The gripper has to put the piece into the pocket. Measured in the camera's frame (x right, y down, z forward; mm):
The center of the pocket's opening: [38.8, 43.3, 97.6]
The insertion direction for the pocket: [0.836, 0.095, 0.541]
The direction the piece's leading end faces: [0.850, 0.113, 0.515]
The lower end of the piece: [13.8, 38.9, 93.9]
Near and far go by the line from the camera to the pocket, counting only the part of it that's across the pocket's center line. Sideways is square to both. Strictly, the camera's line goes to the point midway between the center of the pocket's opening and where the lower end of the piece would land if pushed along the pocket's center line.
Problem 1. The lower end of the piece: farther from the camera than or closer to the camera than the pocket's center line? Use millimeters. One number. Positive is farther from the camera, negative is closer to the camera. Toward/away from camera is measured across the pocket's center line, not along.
8.2
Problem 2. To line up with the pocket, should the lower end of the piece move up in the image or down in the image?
down
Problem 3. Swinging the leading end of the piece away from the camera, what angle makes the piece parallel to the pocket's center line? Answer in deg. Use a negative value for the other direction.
1
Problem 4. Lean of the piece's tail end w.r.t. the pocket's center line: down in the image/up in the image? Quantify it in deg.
up, 2°
